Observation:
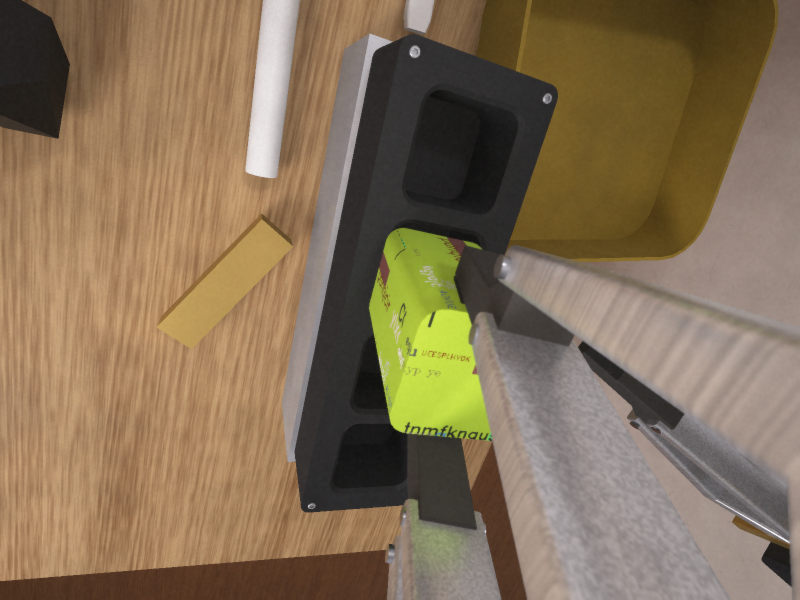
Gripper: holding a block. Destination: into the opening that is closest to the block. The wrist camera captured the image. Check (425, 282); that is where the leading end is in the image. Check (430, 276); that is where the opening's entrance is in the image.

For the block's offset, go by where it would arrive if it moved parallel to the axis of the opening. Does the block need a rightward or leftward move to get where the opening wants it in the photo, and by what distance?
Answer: Rightward, 6 mm
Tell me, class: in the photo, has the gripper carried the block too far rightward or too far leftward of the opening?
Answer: It has carried it too far leftward.
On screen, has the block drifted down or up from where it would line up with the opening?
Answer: Up
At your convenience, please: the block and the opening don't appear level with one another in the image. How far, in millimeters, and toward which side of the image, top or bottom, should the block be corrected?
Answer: Toward the bottom, 1 mm
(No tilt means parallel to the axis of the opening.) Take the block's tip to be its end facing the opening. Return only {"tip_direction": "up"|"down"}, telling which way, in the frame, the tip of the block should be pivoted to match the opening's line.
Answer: {"tip_direction": "down"}
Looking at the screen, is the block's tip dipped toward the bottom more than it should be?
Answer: No
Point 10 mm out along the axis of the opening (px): (439, 284)
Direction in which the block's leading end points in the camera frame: [-0.15, -0.45, 0.88]
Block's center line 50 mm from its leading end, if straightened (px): (479, 338)
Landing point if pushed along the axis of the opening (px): (418, 275)
